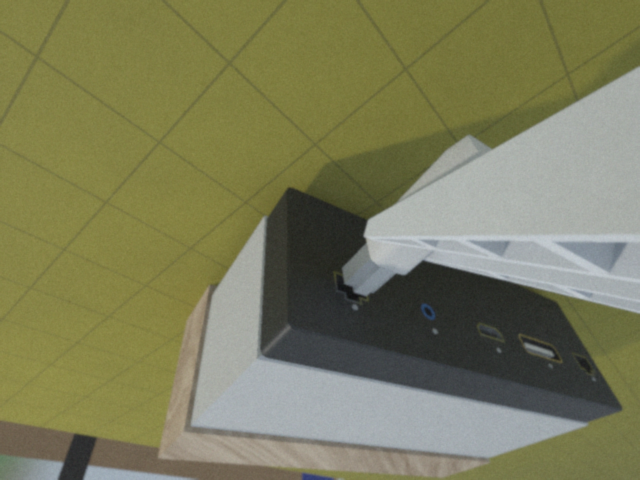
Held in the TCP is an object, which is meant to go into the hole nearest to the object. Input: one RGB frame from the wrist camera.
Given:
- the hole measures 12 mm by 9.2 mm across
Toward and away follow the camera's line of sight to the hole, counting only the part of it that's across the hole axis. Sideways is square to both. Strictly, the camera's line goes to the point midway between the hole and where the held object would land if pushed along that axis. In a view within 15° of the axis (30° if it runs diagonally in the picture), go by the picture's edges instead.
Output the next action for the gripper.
It's lined up and straight, so slide it straight in.
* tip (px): (357, 280)
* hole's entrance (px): (351, 286)
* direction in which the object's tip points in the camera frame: [-0.52, 0.62, 0.59]
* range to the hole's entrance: 12.5 cm
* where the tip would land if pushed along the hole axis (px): (351, 286)
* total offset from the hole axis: 0.1 mm
